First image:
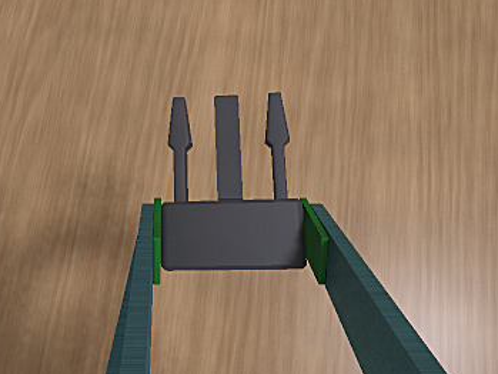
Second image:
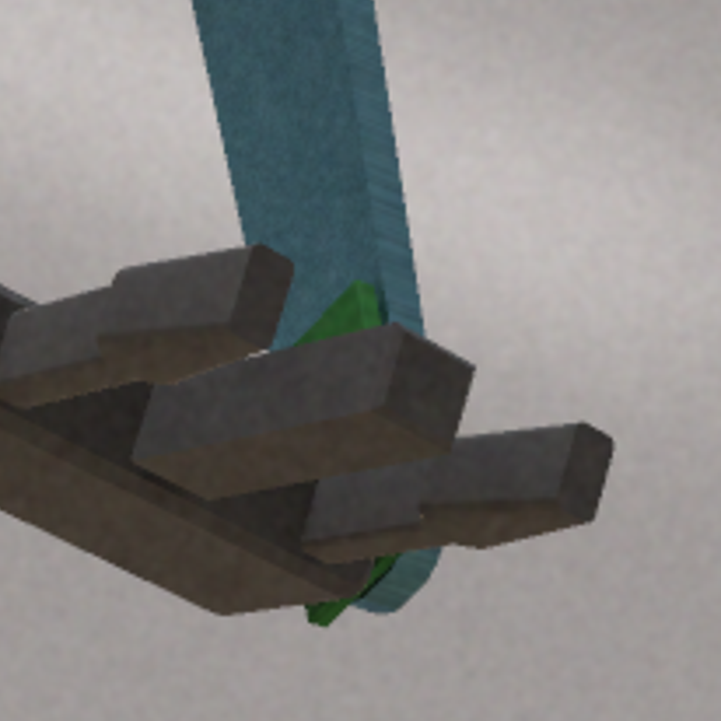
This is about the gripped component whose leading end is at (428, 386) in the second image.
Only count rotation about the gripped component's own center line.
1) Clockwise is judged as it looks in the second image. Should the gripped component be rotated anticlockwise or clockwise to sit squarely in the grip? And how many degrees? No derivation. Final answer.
7.8° anticlockwise
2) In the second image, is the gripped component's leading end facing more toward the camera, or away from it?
Toward
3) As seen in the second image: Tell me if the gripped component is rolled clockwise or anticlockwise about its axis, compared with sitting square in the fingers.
Clockwise
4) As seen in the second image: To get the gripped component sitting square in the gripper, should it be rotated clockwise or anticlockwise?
Anticlockwise
